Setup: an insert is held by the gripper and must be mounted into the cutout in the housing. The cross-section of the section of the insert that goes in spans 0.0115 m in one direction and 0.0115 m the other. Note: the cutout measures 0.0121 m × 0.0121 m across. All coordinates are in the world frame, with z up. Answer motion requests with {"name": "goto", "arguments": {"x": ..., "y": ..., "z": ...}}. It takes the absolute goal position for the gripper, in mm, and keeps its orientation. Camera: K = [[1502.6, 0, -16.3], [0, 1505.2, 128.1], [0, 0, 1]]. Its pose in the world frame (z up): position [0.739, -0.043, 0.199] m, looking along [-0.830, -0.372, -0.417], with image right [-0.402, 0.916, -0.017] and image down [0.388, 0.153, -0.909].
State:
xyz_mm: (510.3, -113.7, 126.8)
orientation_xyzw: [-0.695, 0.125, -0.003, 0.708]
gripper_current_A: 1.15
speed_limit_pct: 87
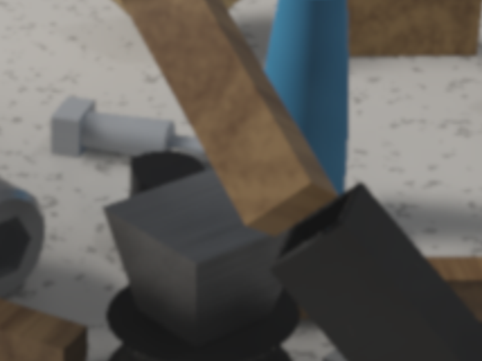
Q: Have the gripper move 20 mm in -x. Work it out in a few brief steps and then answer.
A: Now at (510.3, -113.7, 126.8)
Move by (-20.0, 0.0, 0.0)
x: 510.3 - 20.0 = 490.3
y: -113.7 + 0.0 = -113.7
z: 126.8 + 0.0 = 126.8
Answer: {"name": "goto", "arguments": {"x": 490.3, "y": -113.7, "z": 126.8}}
